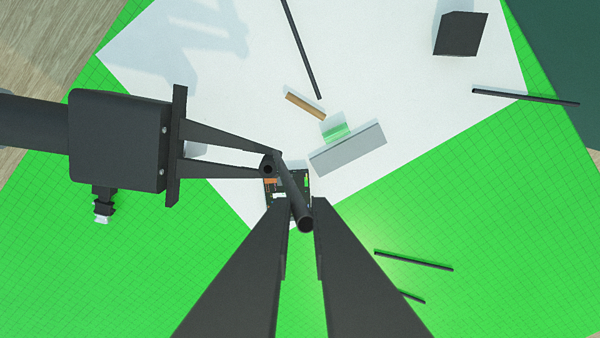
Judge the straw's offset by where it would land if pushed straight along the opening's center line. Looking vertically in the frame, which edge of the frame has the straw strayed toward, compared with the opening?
The top edge

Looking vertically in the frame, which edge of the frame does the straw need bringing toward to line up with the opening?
The bottom edge

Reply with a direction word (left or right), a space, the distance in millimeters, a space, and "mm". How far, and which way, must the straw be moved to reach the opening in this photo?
left 6.5 mm

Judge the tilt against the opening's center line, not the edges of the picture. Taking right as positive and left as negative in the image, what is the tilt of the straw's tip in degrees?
-6.0°

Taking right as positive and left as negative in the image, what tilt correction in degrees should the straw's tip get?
6.0°

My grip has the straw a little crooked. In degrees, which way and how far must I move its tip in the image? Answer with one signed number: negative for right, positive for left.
-6.0°
